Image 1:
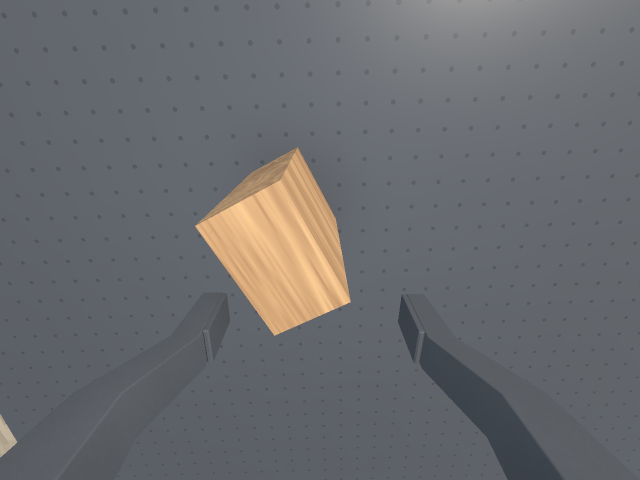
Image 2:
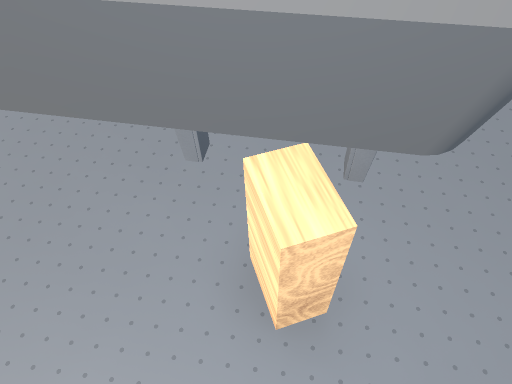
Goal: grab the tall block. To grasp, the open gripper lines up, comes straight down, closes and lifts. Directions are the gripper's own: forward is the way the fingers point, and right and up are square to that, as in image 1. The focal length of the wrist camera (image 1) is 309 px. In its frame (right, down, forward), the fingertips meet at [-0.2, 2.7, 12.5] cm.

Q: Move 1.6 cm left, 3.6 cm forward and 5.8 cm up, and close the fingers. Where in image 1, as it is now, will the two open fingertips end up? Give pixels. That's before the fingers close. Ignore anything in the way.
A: [199, 148] and [357, 150]

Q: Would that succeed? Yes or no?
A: No

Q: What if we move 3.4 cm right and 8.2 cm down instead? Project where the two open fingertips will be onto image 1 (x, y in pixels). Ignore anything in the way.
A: [311, 443] and [446, 443]

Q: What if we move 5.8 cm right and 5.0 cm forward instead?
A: [357, 254] and [480, 255]

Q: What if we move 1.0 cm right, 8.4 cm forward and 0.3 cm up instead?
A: [277, 228] and [383, 229]

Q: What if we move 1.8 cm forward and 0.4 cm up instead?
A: [238, 276] and [390, 277]

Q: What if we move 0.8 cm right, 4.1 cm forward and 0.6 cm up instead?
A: [262, 251] and [395, 252]

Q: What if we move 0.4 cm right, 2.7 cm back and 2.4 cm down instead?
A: [227, 410] and [423, 410]

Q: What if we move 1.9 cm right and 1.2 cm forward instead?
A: [278, 290] and [434, 291]
